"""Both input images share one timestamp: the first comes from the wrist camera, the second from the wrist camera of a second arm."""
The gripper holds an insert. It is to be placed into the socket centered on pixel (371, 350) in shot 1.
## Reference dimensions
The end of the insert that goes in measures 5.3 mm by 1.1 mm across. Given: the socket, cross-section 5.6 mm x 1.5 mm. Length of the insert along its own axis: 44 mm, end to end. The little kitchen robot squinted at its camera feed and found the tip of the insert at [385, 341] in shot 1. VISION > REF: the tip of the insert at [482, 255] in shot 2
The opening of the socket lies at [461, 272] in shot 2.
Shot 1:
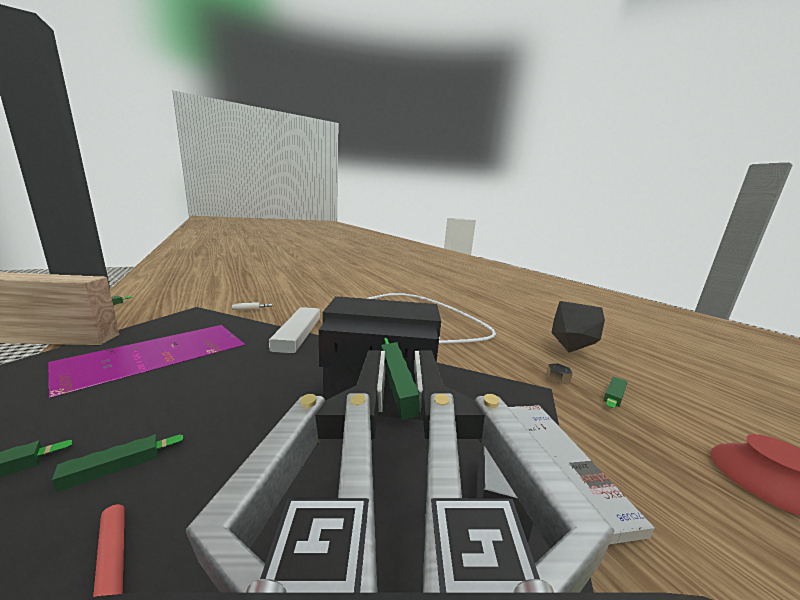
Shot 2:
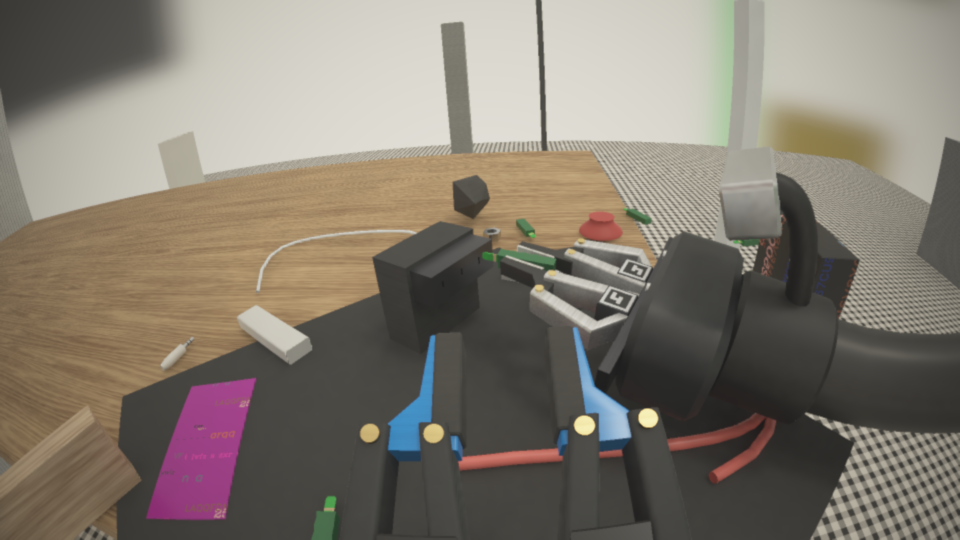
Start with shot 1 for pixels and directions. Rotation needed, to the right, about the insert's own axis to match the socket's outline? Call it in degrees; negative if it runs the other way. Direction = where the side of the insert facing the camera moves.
8
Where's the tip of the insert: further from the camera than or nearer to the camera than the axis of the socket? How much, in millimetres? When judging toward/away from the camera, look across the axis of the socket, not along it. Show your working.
Shot 1: tip at [385, 341], socket at [371, 350]
Shot 2: tip at [482, 255], socket at [461, 272]
Let g be the gap along the axis, d the offset away from shot 1's camera, and s the offset to the right in shot 1
s ≈ 5.8 mm
In shot 1 it looks -5.7 mm out along the axis: 0.46 g + 0.89 d - 0.04 s = -5.7
In shot 2 it looks 9.1 mm out along the axis: 0.81 g + 0.26 d + 0.52 s = 9.1
Solving: g = 11.4 mm, d = -12.0 mm
Answer: 12.0 mm nearer
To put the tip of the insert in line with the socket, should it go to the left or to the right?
Left
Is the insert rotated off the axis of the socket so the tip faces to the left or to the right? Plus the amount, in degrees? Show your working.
Tip at [385, 341]
30 mm back along its center line: [400, 381]
If it were straight, that would be at [379, 375]
The difference has a component of 22.1 px to the right
At about 2.7 px/mm, that's 22.1 / 2.7 = 8.2 mm
Its rear end leans asin(8.2 / 30) = 16° that way, so its tip points to the left
Answer: 16 deg left
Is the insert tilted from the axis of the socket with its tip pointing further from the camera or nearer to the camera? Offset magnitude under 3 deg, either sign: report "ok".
ok
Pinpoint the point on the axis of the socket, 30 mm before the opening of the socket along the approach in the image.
[361, 383]
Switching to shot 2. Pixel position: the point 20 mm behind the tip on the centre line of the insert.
[514, 261]
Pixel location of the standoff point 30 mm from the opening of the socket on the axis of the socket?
[501, 284]
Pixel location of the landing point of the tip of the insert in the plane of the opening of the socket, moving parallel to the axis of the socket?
[468, 251]
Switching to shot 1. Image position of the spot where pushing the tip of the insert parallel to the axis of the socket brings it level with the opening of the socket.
[387, 331]
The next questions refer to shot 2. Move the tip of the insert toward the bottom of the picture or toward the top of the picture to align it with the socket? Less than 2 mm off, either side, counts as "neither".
Down
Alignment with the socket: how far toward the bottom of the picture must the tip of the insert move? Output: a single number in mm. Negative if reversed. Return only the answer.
13.5
